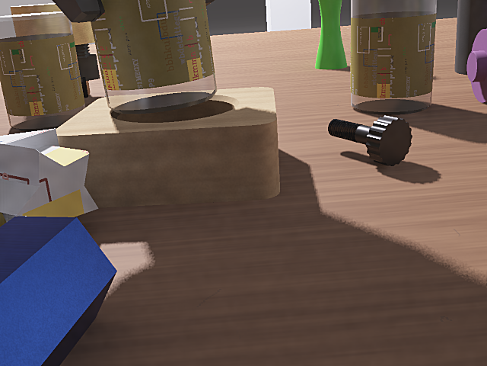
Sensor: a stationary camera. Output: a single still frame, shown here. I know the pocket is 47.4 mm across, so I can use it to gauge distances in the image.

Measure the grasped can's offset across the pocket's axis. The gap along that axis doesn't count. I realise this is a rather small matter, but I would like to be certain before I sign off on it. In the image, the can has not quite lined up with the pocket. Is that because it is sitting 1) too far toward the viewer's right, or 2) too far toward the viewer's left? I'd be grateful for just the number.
2
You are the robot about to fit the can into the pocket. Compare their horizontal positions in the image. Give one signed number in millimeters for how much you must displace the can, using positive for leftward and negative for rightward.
-4.6 mm
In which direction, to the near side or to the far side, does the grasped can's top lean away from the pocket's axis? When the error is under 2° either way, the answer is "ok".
ok
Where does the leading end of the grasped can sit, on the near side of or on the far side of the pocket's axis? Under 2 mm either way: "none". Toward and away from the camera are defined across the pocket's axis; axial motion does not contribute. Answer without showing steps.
Far side
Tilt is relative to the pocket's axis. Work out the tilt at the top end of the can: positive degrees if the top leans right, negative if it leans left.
-3°
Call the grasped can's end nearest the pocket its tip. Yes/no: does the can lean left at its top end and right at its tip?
yes
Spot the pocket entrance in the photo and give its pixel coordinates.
(175, 107)
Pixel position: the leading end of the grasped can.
(163, 102)
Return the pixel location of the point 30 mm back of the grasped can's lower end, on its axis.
(151, 26)
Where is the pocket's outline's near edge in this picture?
(177, 120)
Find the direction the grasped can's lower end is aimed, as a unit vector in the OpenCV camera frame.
[0.12, 0.94, 0.33]
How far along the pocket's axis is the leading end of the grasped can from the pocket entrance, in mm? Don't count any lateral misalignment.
1.3 mm
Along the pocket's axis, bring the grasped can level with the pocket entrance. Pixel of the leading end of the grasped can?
(164, 105)
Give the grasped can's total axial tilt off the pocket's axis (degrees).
3°
